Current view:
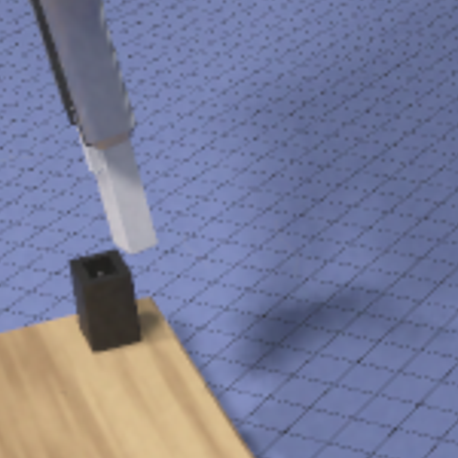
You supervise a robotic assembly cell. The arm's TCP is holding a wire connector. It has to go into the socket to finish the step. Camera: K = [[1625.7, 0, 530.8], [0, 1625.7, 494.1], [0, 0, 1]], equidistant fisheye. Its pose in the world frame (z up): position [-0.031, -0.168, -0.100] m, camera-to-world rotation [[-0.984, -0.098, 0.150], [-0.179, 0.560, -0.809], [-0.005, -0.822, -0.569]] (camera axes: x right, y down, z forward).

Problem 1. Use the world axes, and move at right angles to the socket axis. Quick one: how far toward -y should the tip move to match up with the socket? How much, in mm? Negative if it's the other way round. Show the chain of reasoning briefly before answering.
Move to the right ≈ -6.2 mm, along [-0.89, -0.45, 0.00]
Move away from the viewer ≈ 24.4 mm, along [0.45, -0.89, 0.00]
y: -6.2 × -0.45 + 24.4 × -0.89 = -18.9 mm
Answer: +18.9

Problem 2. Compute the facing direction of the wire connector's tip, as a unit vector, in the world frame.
[-0.14, 0.01, -0.99]

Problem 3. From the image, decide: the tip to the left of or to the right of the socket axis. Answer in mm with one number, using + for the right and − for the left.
+6.2

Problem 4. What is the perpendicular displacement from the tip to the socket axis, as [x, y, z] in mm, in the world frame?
[16.5, -19.0, 0.0]

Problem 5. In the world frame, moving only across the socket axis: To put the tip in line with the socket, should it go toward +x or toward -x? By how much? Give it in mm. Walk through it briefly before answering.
Move to the right ≈ -6.2 mm, along [-0.89, -0.45, 0.00]
Move away from the viewer ≈ 24.4 mm, along [0.45, -0.89, 0.00]
x: -6.2 × -0.89 + 24.4 × 0.45 = 16.5 mm
Answer: 16.5 mm +x

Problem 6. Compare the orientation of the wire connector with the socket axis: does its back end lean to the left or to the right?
Left

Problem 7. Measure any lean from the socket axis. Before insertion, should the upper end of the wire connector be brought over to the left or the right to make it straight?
right

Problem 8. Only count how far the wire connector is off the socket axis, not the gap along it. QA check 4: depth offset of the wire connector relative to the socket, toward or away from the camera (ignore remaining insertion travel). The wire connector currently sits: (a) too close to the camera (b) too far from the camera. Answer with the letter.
a

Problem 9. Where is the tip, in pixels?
(136, 245)

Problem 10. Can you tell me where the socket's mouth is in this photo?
(100, 267)

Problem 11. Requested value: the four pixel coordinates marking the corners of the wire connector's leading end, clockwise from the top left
(114, 245), (141, 234), (158, 245), (131, 256)

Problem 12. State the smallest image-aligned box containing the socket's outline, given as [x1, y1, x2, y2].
[81, 255, 119, 279]

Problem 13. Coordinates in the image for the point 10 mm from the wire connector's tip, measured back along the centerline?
(119, 184)

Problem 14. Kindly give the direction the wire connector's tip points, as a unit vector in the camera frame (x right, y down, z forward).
[0.14, 0.83, 0.54]

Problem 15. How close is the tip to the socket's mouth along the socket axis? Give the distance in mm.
14.2 mm

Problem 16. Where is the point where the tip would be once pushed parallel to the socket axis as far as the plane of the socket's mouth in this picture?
(147, 328)
